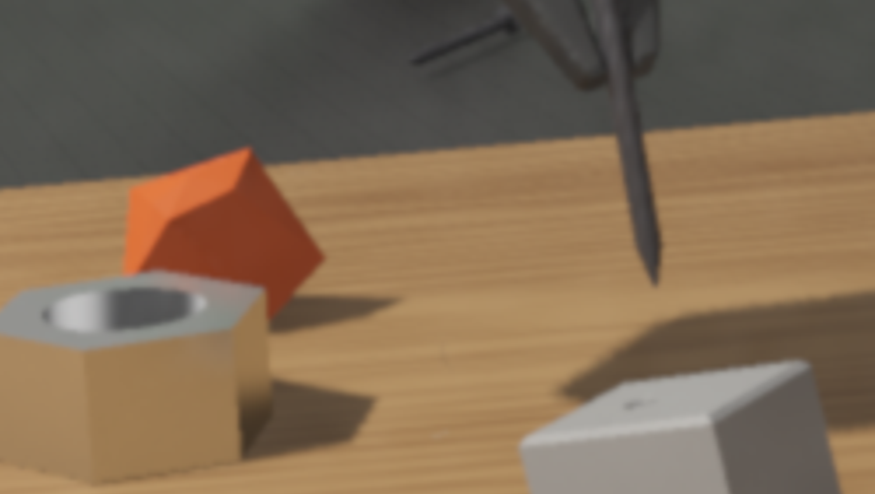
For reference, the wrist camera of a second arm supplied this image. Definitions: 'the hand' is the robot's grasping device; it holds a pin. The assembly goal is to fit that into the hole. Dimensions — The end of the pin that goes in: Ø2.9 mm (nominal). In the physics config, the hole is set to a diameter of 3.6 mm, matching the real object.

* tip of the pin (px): x=656, y=287
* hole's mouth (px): x=641, y=402
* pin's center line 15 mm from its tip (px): x=631, y=147
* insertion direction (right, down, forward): [0.26, 0.96, 0.11]
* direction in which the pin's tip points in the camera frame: [0.19, 0.97, 0.11]
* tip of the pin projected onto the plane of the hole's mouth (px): x=678, y=378
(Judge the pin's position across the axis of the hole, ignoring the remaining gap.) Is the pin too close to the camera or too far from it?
Too far
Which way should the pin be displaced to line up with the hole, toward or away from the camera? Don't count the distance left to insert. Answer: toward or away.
toward
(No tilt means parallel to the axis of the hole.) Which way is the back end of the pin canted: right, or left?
It's canted right.
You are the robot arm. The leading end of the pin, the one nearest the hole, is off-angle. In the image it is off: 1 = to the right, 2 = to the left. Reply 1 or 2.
2
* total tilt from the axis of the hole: 4 degrees
